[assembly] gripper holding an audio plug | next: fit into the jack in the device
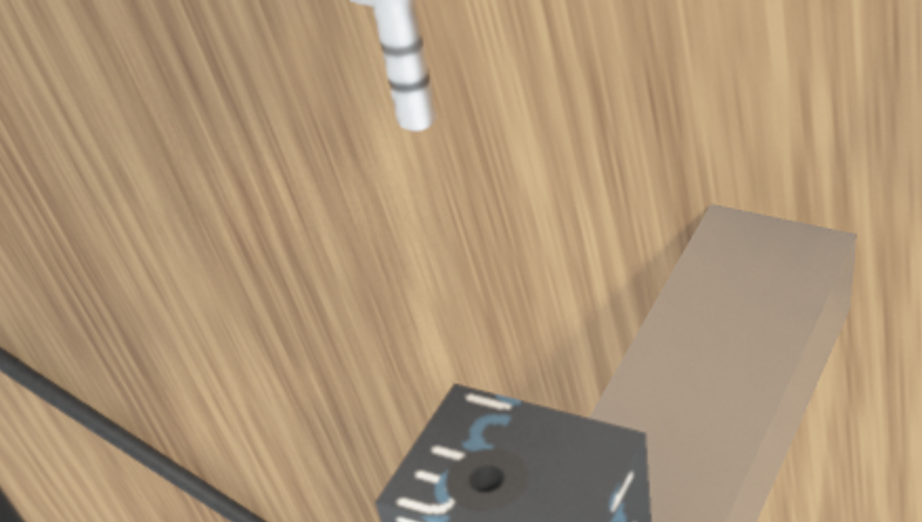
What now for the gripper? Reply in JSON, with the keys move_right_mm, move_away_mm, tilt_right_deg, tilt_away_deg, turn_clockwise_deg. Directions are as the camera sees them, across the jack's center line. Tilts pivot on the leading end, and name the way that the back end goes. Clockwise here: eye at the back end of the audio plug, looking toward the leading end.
{"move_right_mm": -0.2, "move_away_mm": -0.2, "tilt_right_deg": 0, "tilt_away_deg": 0, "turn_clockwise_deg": 0}
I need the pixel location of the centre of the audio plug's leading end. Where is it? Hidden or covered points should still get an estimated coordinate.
(417, 123)
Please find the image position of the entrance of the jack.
(486, 479)
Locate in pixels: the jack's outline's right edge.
(504, 475)
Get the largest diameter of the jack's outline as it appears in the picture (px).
36 px
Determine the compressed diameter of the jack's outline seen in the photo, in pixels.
27 px
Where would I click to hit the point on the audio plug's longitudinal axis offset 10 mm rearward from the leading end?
(397, 21)
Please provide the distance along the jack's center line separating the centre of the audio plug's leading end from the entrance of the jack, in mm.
48.1 mm
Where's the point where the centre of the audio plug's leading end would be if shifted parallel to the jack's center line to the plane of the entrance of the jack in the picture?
(487, 477)
